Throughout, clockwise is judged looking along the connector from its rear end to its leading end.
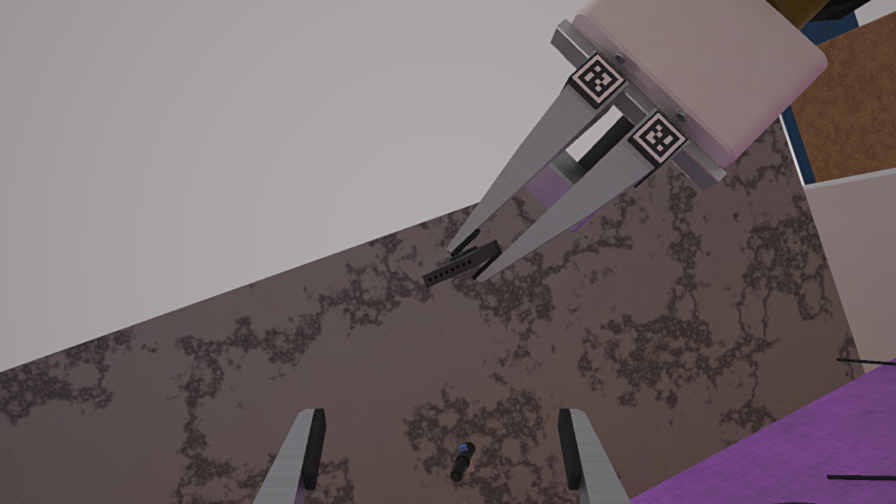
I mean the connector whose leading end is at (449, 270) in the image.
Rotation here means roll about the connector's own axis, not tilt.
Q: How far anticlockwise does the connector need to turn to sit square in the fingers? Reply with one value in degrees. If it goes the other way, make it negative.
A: -19.9
